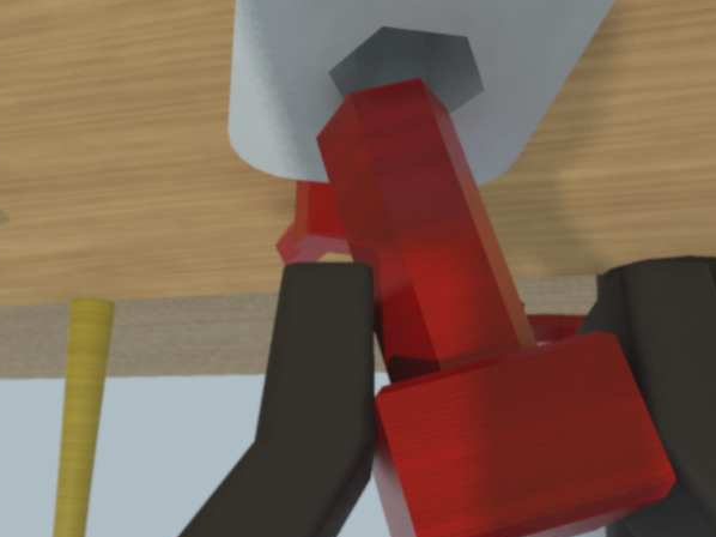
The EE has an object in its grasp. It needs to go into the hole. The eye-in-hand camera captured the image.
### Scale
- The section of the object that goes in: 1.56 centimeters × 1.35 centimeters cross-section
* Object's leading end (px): (382, 123)
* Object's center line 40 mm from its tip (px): (497, 461)
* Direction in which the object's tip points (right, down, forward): [-0.26, -0.89, 0.37]
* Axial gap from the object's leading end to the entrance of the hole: 2.2 mm
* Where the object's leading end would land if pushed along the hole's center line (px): (381, 107)
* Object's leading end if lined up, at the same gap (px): (408, 97)
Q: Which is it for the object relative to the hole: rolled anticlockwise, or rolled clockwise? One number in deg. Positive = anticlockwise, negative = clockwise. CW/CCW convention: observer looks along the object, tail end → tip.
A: 10
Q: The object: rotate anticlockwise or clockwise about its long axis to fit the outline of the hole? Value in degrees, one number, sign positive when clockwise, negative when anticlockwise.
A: 10
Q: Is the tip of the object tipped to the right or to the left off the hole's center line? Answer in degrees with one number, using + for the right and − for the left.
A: -15
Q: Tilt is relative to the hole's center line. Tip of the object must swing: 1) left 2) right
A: 2
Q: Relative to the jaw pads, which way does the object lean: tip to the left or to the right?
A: Left
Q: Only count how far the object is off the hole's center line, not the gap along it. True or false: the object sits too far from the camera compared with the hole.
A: True
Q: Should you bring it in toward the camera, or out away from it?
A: In toward the camera
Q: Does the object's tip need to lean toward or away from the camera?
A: It needs to lean away from the camera.
